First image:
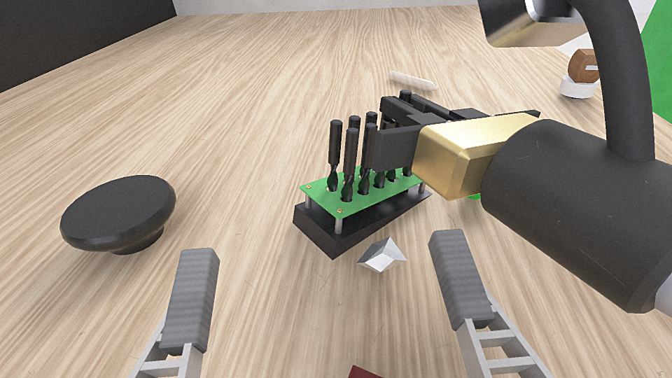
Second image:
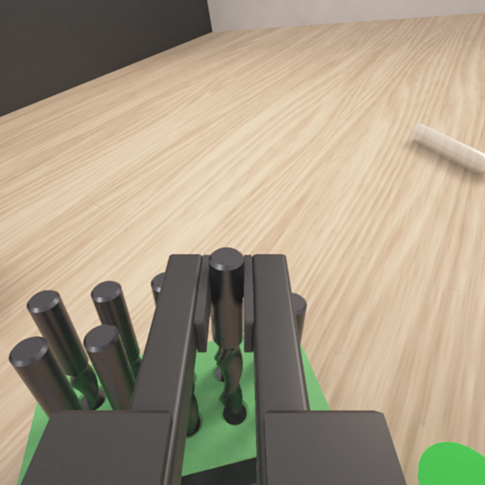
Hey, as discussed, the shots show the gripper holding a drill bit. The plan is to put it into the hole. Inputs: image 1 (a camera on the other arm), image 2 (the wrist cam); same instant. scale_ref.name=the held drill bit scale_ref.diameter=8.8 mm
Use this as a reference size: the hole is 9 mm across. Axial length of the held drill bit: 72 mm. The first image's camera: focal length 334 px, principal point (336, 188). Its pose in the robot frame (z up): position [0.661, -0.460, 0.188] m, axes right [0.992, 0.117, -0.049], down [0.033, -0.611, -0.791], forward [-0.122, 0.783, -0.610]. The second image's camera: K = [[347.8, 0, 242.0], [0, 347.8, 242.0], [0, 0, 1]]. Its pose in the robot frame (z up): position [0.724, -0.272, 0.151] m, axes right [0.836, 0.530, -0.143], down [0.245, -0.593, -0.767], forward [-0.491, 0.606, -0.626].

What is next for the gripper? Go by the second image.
Shift the drill bit 1 mm right and 2 mm to the near side. Then guide it straight in.
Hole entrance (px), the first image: (393, 179)
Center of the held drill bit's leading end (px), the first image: (390, 177)
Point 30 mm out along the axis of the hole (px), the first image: (399, 146)
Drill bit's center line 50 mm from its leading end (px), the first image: (400, 120)
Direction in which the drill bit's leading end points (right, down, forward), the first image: [-0.07, 0.84, 0.54]
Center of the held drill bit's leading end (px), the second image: (230, 405)
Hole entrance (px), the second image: (234, 411)
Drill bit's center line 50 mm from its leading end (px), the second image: (228, 316)
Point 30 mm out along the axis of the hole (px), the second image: (233, 364)
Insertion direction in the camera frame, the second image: [0.00, 0.80, 0.61]
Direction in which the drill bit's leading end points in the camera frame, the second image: [0.00, 0.79, 0.61]
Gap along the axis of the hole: 0 mm
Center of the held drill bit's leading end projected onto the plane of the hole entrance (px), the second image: (230, 405)
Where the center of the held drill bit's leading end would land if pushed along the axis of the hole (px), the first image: (390, 178)
